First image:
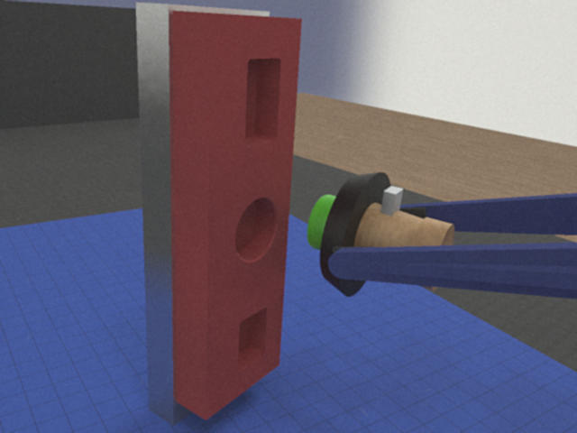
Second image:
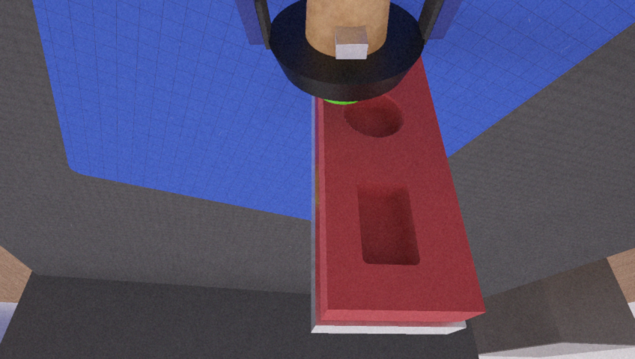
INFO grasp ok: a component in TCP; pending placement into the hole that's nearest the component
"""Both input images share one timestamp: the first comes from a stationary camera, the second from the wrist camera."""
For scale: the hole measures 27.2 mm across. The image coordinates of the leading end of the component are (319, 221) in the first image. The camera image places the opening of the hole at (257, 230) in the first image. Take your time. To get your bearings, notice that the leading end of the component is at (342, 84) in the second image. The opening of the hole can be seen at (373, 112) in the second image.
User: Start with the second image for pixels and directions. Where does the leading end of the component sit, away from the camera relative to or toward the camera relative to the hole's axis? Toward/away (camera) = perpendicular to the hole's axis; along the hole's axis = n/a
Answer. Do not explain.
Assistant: Toward

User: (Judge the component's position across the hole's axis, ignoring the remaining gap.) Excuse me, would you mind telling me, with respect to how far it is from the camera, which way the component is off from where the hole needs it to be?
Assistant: Too near the camera

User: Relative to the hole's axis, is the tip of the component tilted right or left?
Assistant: Right

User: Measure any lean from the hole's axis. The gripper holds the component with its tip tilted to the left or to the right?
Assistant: The tip is tilted to the right.
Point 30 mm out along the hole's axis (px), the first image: (316, 250)
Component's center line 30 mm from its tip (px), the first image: (385, 240)
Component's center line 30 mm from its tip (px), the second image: (347, 9)
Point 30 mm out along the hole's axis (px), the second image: (393, 57)
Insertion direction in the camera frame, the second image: [-0.11, 0.53, 0.84]
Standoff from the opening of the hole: 19.3 mm
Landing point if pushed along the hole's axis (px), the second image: (334, 117)
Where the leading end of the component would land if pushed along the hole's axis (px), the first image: (283, 210)

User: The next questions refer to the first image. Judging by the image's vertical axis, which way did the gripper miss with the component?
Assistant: Up

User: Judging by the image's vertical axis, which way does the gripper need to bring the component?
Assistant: Down
